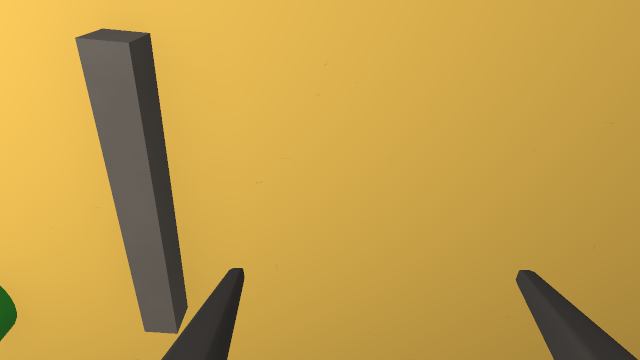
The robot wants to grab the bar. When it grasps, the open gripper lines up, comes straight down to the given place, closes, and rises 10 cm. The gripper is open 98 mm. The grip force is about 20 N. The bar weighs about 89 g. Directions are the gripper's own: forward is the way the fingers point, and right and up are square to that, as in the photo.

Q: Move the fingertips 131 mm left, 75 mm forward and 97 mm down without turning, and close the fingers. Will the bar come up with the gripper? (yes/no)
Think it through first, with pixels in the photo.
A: Open fingertips: [87, 295] and [232, 296]
Their height above the table: 15 mm
Way in: clear.
The fingers overlap it by 8 mm from their tips.
Width at the pads: 22 mm
Once gripped, the pads press on it about 5° from head-on.
Weight: about 89 g
Center of mass: [146, 209], 69 mm horizontally from the middle of where it's gripped
The pads can hold that.
Answer: yes

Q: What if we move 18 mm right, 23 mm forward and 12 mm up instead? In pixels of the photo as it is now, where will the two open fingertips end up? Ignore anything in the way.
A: [296, 208] and [546, 209]

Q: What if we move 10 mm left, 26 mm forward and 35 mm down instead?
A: [241, 286] and [451, 288]
